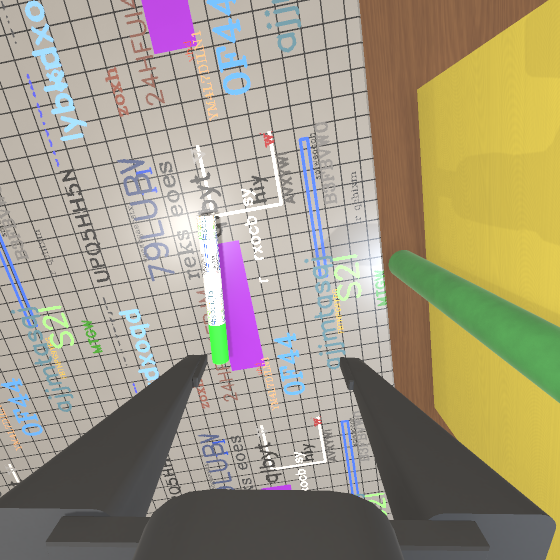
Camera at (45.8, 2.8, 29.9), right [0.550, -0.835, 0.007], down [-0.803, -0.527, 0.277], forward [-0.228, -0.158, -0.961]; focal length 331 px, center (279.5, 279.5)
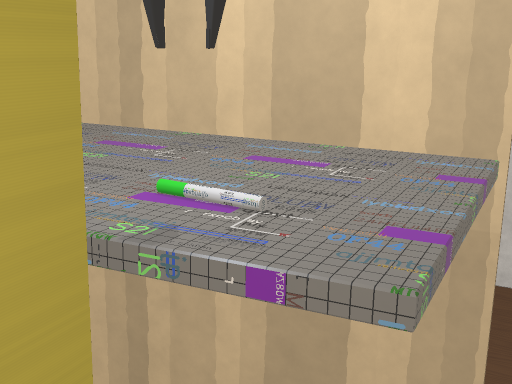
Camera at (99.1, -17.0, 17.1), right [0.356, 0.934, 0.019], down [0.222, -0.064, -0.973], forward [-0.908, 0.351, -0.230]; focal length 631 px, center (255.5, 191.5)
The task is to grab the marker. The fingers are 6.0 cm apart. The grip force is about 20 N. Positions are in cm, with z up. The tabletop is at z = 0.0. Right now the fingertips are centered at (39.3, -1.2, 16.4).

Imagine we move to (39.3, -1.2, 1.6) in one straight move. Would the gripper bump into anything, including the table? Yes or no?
No

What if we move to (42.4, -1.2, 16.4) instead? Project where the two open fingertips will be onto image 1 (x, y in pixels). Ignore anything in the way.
(243, 304) and (381, 307)

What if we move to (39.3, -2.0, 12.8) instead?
(232, 332) and (338, 334)

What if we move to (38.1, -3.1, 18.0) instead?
(224, 421) and (365, 423)

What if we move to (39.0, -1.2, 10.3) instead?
(224, 313) and (319, 315)

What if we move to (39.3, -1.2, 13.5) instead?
(218, 331) and (329, 333)

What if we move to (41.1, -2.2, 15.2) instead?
(249, 327) and (374, 330)

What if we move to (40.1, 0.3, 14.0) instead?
(200, 308) and (317, 310)

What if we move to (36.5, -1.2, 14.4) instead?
(188, 378) and (301, 380)
